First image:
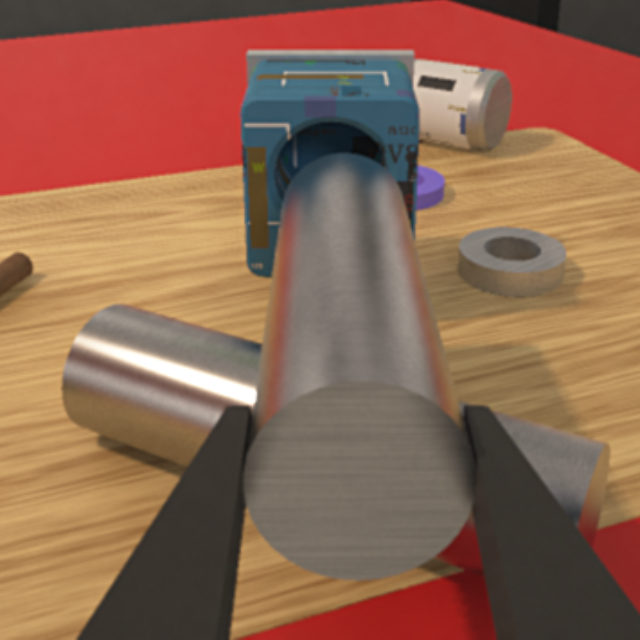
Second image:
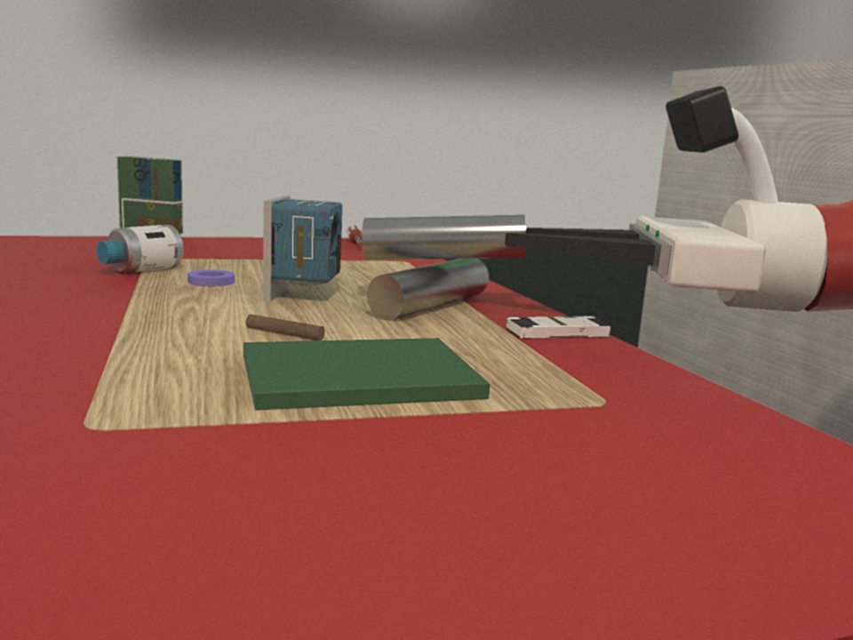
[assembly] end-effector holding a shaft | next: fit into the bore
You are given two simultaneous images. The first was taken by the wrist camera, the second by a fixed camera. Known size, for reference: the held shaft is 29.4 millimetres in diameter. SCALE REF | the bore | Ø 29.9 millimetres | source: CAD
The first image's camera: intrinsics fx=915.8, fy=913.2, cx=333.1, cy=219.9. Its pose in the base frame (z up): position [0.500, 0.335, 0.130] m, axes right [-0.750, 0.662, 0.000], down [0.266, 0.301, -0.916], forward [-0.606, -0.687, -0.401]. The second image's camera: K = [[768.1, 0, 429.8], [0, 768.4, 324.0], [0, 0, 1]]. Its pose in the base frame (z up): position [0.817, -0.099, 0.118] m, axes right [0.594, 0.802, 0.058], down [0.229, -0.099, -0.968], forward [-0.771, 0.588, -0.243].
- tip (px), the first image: [343, 212]
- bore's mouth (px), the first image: [331, 178]
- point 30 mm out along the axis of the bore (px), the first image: [330, 225]
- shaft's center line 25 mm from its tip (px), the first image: [345, 248]
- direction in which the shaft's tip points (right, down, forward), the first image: [-0.01, -0.32, 0.95]
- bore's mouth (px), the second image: [335, 236]
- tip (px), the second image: [365, 239]
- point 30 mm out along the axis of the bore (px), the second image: [378, 239]
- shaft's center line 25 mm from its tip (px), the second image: [401, 238]
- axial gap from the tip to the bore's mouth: 20.5 mm
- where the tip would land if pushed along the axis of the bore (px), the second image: [336, 237]
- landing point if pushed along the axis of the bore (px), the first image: [342, 181]

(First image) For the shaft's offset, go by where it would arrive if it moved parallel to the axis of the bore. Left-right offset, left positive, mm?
-2.9 mm

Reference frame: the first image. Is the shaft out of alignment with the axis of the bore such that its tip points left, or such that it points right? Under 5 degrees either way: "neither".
neither

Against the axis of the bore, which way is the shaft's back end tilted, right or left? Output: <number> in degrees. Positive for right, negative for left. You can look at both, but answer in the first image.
1

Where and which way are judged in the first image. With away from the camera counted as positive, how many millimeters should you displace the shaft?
-0.8 mm

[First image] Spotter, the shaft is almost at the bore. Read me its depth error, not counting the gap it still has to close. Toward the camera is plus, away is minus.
-0.8 mm

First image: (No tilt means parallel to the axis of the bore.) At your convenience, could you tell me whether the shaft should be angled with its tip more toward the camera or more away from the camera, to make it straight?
Toward

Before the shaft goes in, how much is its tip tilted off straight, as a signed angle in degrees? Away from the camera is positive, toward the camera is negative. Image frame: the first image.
+5°

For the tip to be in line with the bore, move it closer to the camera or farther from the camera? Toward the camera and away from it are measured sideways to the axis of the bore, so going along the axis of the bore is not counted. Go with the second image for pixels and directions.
closer

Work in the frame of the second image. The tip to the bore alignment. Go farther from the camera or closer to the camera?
closer

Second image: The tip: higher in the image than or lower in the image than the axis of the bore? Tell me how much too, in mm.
0.4 mm lower
